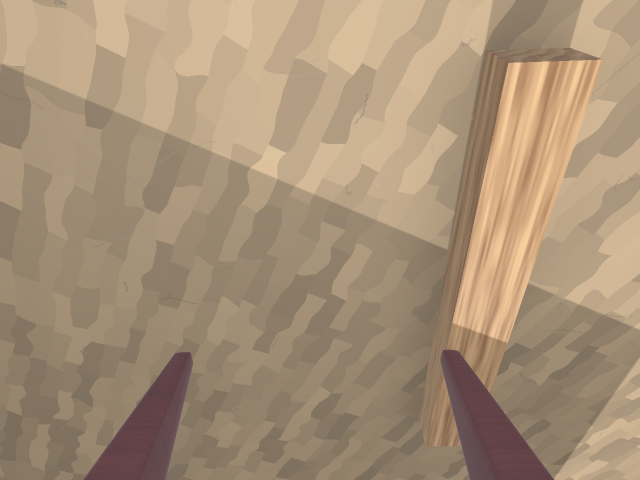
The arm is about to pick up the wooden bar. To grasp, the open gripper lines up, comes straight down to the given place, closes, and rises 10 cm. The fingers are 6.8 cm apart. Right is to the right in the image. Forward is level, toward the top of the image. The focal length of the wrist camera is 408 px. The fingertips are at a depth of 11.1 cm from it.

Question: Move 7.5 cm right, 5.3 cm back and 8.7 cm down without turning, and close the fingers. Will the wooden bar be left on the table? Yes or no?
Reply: No

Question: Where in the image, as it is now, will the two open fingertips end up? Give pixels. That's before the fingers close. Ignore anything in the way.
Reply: [394, 289] and [523, 288]

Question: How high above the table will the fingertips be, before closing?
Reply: 0.6 cm
